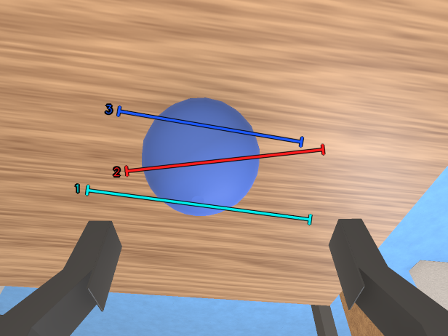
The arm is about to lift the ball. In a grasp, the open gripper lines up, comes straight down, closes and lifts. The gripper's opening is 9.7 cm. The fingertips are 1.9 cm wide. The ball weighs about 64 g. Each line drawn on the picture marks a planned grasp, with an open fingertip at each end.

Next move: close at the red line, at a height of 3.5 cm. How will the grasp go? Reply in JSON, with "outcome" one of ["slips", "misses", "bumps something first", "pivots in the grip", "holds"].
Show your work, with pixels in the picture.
Open fingertips: (126, 171) and (323, 149)
Way in: clear.
The fingers overlap it by 2.4 cm from their tips.
Width at the pads: 5.6 cm
Once gripped, the pads press on it about 10° from head-on.
Weight: about 64 g
Center of mass: (201, 157), 0.2 cm horizontally from the middle of where it's gripped
The pads can hold that.
Answer: {"outcome": "holds"}
